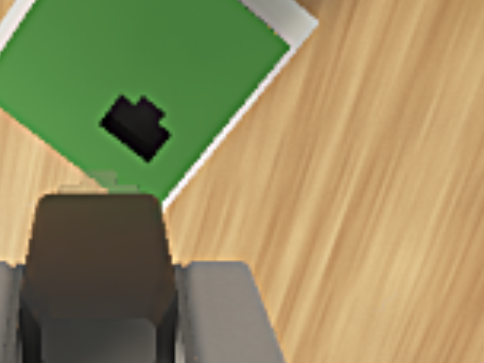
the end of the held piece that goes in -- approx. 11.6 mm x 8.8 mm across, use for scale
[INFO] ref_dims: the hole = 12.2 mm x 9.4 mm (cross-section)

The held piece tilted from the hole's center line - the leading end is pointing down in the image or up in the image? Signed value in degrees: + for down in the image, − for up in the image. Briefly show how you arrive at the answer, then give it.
Leading end at (98, 204)
30 mm back along its center line: (98, 288)
If it were straight, that would be at (75, 270)
The difference has a component of 17.2 px down in the image
At about 7.76 px/mm, that's 17.2 / 7.76 = 2.2 mm
Its rear end leans asin(2.2 / 30) = 4° that way, so its leading end points up in the image
Answer: -4
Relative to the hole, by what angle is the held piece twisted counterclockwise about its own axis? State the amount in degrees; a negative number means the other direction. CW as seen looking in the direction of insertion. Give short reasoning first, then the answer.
Across its leading end, its midline runs from (60, 204) to (136, 204)
Matched to the hole, that would run from (67, 182) to (128, 225)
So it's rolled about 37° counterclockwise
Answer: 37
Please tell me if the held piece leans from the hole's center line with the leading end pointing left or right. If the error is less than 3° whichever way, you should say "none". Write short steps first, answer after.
Leading end at (98, 204)
30 mm back along its center line: (98, 288)
If it were straight, that would be at (75, 270)
The difference has a component of 22.9 px right
At about 8.21 px/mm, that's 22.9 / 8.21 = 2.8 mm
Its rear end leans asin(2.8 / 30) = 5° that way, so its leading end points left
Answer: Left
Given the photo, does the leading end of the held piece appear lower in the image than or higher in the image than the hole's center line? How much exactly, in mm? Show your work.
Leading end at (98, 204), hole at (135, 129)
Gap along the axis ≈ 37.0 mm
Pushed straight in, it lands at (116, 152)
Its miss has a component of 23.4 px down in the image
Scale that way ≈ 5.31 px/mm
Offset = 23.4 / 5.31 = 4.4 mm
Answer: Lower, 4.4 mm
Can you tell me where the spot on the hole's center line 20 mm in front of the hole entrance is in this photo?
(128, 151)
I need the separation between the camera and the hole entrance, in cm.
16.9 cm
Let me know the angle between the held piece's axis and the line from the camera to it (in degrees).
20°
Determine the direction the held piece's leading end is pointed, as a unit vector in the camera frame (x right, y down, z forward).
[0.00, -0.47, 0.88]
